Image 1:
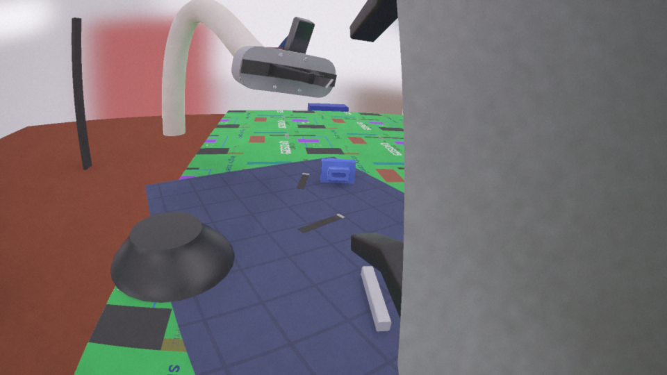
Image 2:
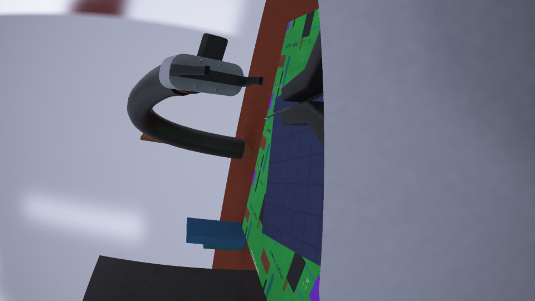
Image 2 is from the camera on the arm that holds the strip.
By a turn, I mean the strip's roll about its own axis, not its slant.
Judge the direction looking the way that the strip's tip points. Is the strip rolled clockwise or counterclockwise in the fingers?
Counterclockwise

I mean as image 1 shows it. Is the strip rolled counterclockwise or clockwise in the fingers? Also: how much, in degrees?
29° clockwise
